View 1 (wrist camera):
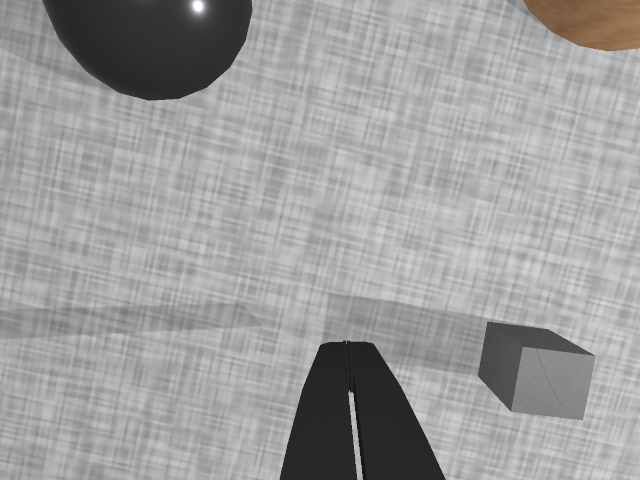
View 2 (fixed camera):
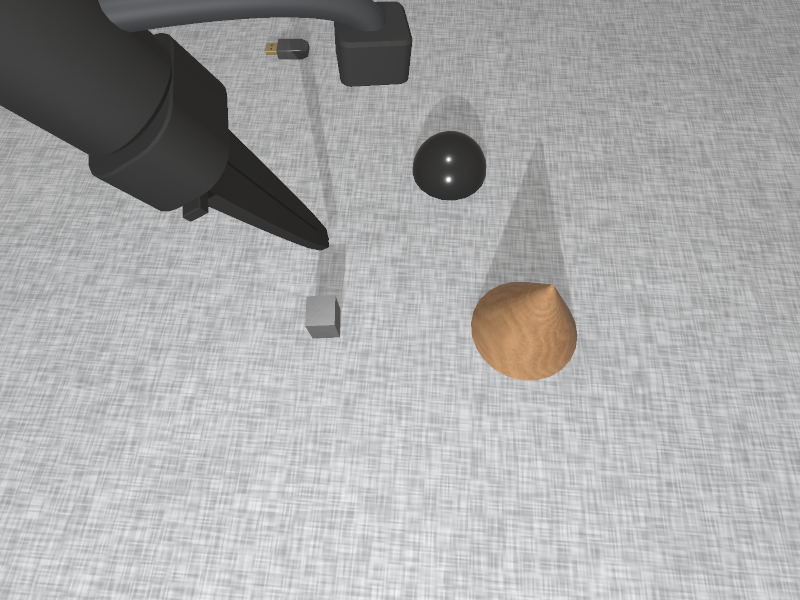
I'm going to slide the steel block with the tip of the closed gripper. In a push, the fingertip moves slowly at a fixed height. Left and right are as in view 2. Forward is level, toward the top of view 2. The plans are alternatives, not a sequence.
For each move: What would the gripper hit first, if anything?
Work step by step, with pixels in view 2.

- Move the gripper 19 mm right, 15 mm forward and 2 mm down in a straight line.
Path of the gripper's tip: [325, 240] to [351, 225]
Height above the table: 17 mm to 15 mm
Nothing is in the way.
Answer: Nothing

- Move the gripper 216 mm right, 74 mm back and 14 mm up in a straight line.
Path of the gripper's tip: [325, 240] to [639, 323]
Height above the table: 17 mm to 30 mm
After 133 mm, a finger hits the cone at [504, 293].
Answer: The cone

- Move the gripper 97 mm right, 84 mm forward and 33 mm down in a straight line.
Path of the gripper's tip: [325, 240] to [445, 177]
Height above the table: 17 mm to -16 mm
After 61 mm, a finger hits the table at [381, 210].
Answer: The table

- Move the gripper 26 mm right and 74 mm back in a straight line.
Path of the gripper's tip: [325, 240] to [355, 332]
Height above the table: 17 mm to 17 mm
After 40 mm, a finger hits the steel block at [328, 295].
Answer: The steel block
